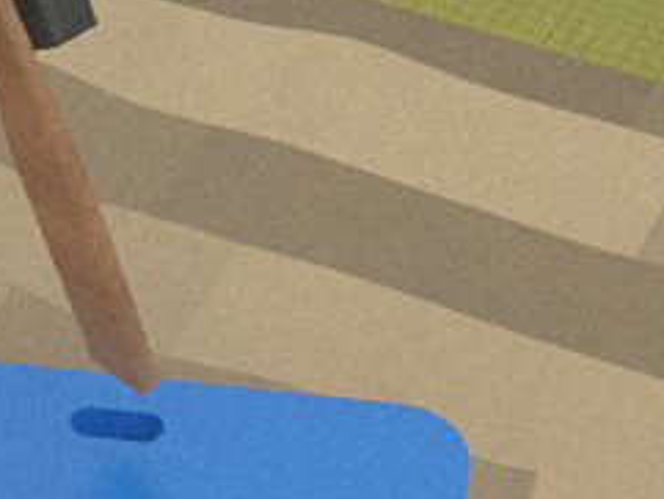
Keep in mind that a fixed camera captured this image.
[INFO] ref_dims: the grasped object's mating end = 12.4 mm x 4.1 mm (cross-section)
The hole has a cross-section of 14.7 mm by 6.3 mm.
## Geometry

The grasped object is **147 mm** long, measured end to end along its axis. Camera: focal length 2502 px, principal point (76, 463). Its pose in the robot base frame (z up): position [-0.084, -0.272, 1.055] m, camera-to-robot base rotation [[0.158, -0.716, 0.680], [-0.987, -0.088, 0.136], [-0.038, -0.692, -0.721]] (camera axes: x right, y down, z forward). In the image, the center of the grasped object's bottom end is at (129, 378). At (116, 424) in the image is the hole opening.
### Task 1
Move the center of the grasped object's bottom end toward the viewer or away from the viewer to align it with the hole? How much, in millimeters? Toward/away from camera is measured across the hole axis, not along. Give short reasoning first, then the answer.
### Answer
Lower end at (129, 378), hole at (116, 424)
Gap along the axis ≈ 10.1 mm
Pushed straight in, it lands at (131, 425)
Its miss has a component of 1.8 px toward the viewer
Scale that way ≈ 4.66 px/mm
Offset = 1.8 / 4.66 = 0.4 mm
Answer: 0.4 mm away

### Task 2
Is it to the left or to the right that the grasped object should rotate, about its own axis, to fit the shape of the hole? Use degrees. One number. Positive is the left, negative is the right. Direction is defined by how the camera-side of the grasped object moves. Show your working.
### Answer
Across its lower end, its midline runs from (124, 384) to (134, 372)
Matched to the hole, that would run from (128, 385) to (130, 371)
So it's rolled about 32° to the left
Answer: -32

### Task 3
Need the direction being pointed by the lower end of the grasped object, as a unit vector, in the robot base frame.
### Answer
[0.29, -0.12, -0.95]

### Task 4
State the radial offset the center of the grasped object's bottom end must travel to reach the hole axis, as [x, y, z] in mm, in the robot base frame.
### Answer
[0.0, 2.2, 0.0]

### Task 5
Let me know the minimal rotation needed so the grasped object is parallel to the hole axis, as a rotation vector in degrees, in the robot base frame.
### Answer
[7, 17, 0]

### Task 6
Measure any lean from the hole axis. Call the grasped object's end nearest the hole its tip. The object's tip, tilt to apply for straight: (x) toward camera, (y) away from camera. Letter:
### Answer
x

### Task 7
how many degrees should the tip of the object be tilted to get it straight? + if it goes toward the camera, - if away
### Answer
+16°

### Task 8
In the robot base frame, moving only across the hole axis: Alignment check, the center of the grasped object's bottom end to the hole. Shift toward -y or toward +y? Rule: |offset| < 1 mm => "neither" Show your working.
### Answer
Move to the right ≈ -2.1 mm, along [0.17, -0.99, 0.00]
Move away from the viewer ≈ 0.4 mm, along [0.99, 0.17, 0.00]
y: -2.1 × -0.99 + 0.4 × 0.17 = 2.1 mm
Answer: +y

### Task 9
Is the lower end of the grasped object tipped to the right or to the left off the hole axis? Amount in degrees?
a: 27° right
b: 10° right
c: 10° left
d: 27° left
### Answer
b

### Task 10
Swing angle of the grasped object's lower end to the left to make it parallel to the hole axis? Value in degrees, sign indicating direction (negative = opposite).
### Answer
+10

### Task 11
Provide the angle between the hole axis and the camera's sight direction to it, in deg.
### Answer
45

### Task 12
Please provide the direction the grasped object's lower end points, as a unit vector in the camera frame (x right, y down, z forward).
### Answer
[0.20, 0.46, 0.87]

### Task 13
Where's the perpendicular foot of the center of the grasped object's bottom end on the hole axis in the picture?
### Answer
(115, 377)
